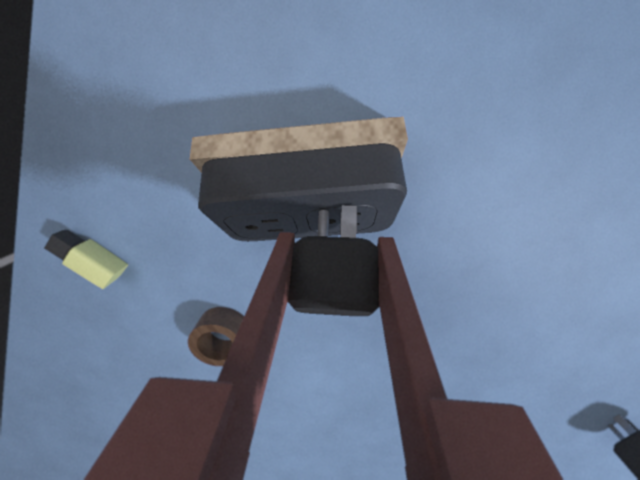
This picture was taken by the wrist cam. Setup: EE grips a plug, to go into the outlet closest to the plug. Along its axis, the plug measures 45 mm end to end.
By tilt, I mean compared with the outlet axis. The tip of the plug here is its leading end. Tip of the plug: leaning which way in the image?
Right

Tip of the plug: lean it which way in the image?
Left

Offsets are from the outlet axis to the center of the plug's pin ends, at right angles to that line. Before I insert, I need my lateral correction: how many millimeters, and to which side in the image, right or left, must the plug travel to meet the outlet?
2 mm, right

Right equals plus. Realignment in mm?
2 mm

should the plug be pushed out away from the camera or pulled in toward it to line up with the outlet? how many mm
pushed out away from the camera, 13 mm
